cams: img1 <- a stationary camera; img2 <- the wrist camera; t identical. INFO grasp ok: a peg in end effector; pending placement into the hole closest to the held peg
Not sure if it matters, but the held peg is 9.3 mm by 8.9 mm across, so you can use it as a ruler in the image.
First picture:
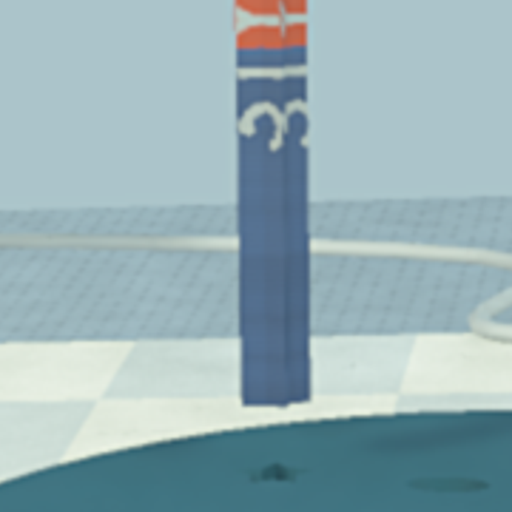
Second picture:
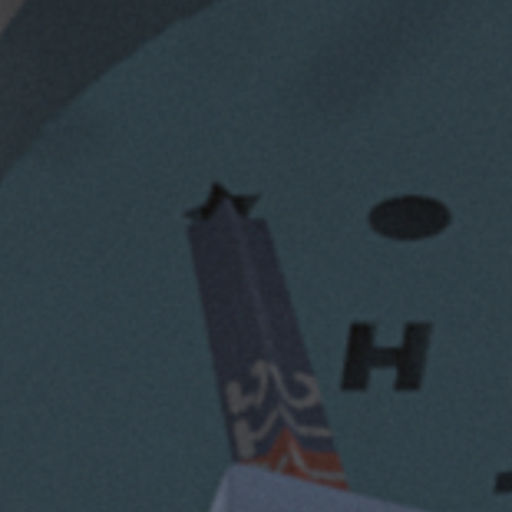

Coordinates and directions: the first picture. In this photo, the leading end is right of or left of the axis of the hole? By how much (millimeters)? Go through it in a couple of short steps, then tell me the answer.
Leading end at [272, 402], hole at [273, 473]
Gap along the axis ≈ 8.5 mm
Pushed straight in, it lands at [275, 467]
Its miss has a component of 2.0 px right
Scale that way ≈ 7.92 px/mm
Offset = 2.0 / 7.92 = 0.3 mm
Answer: 0.3 mm right
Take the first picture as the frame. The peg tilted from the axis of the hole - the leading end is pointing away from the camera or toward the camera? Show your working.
If it were straight, the peg would be seen about 76° from end-on
It's seen about 81° from end-on
Its back end leans 81 - 76 = 5° away from the camera, so its leading end points toward the camera
Answer: toward
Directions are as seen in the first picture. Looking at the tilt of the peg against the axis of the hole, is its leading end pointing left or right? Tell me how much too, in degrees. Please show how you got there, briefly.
Leading end at [272, 402]
50 mm back along its center line: [267, 7]
If it were straight, that would be at [253, 11]
The difference has a component of 14.5 px right
At about 8.08 px/mm, that's 14.5 / 8.08 = 1.8 mm
Its back end leans asin(1.8 / 50) = 2° that way, so its leading end points left
Answer: 2 degrees left
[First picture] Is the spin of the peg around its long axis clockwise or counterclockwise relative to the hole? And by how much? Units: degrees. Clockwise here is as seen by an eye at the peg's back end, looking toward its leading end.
12 degrees clockwise
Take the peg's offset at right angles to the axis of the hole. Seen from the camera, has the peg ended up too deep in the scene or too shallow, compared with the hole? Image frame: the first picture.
Too deep
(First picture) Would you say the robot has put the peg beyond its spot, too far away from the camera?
Yes
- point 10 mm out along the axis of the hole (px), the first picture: [270, 396]
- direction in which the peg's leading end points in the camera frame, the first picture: [0.02, 0.99, 0.14]
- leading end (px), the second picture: [226, 234]
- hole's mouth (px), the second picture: [224, 215]
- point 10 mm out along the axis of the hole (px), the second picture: [233, 262]
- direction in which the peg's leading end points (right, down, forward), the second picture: [-0.17, -0.34, 0.93]
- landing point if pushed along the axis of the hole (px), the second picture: [218, 195]
